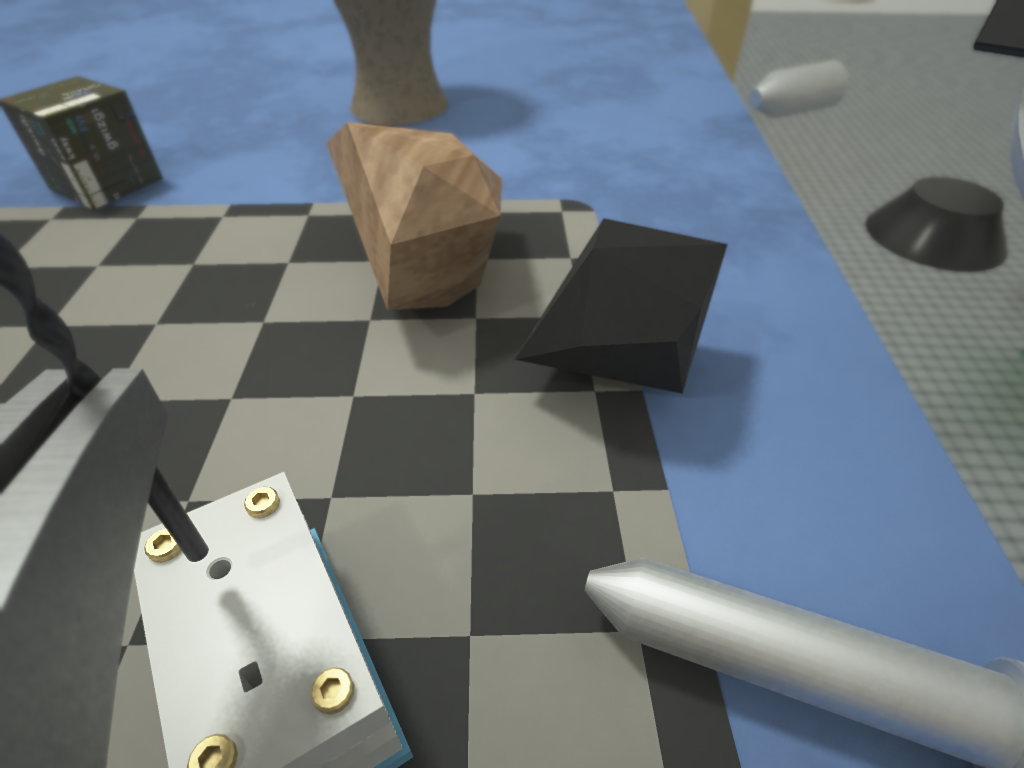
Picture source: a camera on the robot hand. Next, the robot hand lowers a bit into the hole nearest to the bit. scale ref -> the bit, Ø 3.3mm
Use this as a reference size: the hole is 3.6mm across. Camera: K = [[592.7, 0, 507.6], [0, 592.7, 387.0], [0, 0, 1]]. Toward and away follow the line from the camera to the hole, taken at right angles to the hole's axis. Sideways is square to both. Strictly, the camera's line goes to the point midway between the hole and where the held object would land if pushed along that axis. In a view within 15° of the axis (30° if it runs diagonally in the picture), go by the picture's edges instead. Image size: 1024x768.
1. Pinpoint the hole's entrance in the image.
(219, 568)
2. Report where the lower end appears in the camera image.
(198, 553)
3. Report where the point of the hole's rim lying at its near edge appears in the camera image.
(224, 575)
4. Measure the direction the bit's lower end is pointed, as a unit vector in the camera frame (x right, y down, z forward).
[-0.04, 0.70, 0.71]
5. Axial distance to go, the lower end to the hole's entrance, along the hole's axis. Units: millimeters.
8.4 mm
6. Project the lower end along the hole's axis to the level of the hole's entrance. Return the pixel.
(216, 578)
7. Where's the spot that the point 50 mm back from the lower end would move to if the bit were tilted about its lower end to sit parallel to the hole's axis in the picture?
(10, 297)
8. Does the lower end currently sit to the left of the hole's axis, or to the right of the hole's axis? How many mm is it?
left, 1.2 mm
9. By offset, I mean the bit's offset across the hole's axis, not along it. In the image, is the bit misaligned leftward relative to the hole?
Yes
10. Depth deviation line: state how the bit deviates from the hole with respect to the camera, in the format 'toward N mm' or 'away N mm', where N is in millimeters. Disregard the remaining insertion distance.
toward 1.5 mm
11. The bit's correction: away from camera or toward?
Away from the camera.
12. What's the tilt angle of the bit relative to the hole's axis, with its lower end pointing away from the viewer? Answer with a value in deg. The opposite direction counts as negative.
+2
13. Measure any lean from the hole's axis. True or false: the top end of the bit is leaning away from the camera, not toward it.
False
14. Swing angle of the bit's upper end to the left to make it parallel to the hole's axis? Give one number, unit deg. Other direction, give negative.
+1
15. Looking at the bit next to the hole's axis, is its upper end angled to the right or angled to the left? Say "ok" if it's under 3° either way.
ok
